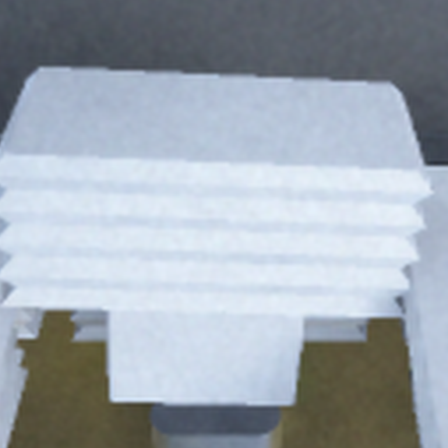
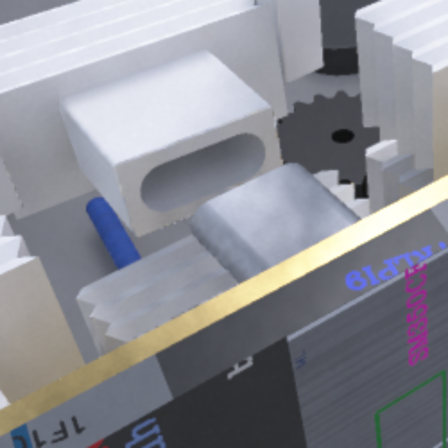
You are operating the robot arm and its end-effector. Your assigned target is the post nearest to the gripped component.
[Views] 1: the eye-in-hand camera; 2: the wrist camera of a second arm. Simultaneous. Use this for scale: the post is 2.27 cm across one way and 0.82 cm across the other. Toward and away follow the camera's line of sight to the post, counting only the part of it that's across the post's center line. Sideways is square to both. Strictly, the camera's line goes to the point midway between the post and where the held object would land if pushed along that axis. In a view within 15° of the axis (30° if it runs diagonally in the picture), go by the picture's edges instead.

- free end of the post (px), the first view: (215, 413)
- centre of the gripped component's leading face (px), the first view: (204, 366)
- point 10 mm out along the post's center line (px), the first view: (214, 376)
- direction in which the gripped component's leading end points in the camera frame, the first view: [-0.08, 0.88, 0.47]
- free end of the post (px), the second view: (250, 202)
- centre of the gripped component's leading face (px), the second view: (204, 172)
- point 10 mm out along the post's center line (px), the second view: (219, 172)
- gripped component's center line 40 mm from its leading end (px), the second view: (112, 75)
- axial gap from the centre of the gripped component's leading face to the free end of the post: 12 mm
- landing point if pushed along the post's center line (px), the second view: (241, 208)
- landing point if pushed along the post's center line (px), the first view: (205, 411)

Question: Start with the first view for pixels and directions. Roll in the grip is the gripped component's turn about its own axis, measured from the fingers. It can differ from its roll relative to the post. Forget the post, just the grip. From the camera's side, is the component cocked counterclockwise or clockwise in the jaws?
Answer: counterclockwise

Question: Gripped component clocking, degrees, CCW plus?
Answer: +2°

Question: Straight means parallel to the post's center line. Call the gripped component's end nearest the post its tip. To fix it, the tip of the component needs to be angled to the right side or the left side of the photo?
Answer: It needs to be angled to the right side.

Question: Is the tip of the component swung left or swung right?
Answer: It's swung left.

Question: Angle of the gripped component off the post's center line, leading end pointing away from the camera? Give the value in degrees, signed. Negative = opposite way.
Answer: -3

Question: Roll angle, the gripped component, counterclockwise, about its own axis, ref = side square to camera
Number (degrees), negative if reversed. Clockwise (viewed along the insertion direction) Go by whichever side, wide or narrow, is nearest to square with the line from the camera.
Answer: 0

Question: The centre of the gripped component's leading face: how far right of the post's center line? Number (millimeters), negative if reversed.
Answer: -2

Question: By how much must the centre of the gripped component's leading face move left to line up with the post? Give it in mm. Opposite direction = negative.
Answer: -2

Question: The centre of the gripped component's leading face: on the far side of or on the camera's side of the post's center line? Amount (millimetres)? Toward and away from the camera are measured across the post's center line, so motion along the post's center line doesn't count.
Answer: far side, 1 mm
